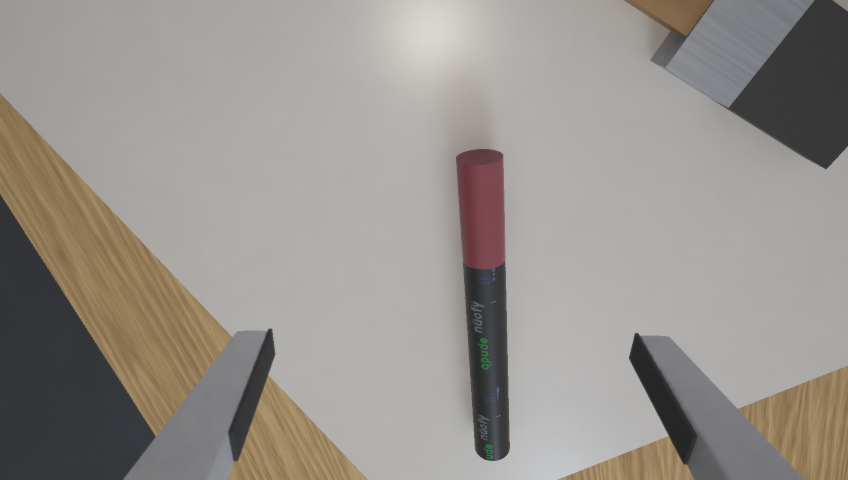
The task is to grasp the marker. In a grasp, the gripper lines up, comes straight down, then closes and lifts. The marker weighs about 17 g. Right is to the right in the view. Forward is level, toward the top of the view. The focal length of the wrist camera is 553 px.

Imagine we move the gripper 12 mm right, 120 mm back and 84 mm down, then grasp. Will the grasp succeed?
Yes.
